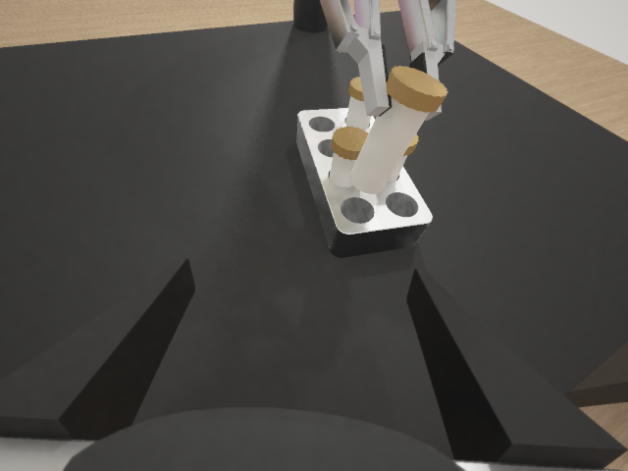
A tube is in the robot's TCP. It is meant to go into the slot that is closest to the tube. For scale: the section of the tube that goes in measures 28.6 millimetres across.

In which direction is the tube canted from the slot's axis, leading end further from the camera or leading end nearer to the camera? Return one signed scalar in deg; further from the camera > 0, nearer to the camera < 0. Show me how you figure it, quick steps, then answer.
If it were straight, the tube would be seen about 48° from end-on
It's seen about 55° from end-on
Its tail end leans 55 - 48 = 7° further from the camera, so its leading end points nearer to the camera
Answer: -7
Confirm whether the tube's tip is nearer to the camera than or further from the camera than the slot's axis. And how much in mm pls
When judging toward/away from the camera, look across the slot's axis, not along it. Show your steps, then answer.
Leading end at (365, 182), slot at (357, 209)
Gap along the axis ≈ 38.4 mm
Pushed straight in, it lands at (355, 213)
Its miss has a component of 3.7 px nearer to the camera
Scale that way ≈ 0.81 px/mm
Offset = 3.7 / 0.81 = 4.6 mm
Answer: 4.6 mm nearer
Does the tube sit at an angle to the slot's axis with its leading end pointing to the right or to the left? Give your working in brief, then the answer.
Leading end at (365, 182)
50 mm back along its center line: (395, 126)
If it were straight, that would be at (383, 127)
The difference has a component of 10.8 px to the right
At about 1.53 px/mm, that's 10.8 / 1.53 = 7.1 mm
Its tail end leans asin(7.1 / 50) = 8° that way, so its leading end points to the left
Answer: Left
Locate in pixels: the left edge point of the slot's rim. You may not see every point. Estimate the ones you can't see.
(341, 204)
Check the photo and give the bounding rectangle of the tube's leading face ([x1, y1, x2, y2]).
[350, 171, 380, 193]
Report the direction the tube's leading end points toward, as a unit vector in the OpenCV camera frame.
[-0.25, 0.61, 0.75]
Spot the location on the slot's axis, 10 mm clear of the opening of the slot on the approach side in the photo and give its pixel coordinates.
(360, 202)
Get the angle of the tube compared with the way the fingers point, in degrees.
56
